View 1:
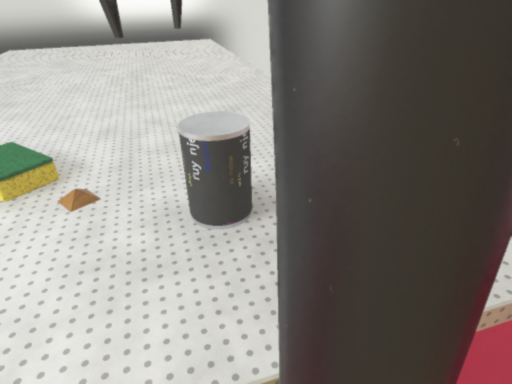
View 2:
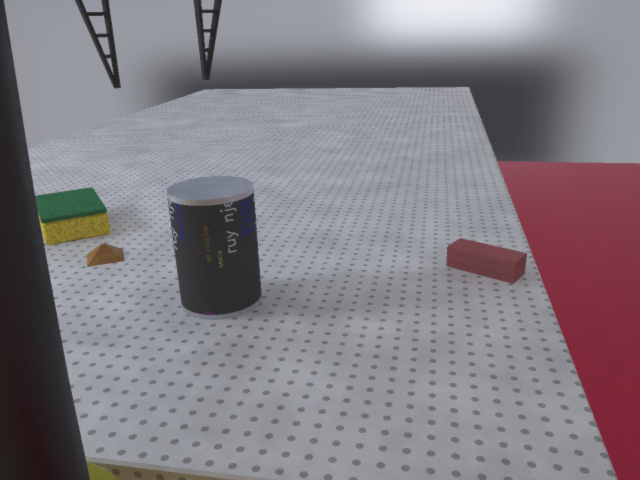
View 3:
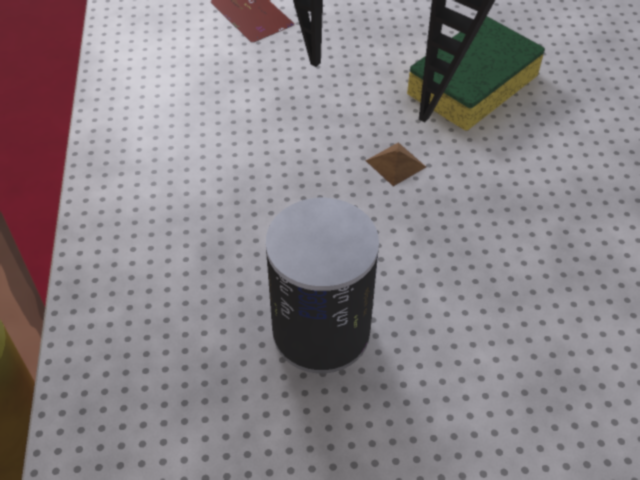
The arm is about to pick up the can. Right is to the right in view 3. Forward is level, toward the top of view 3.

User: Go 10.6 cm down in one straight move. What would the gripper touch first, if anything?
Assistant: Nothing
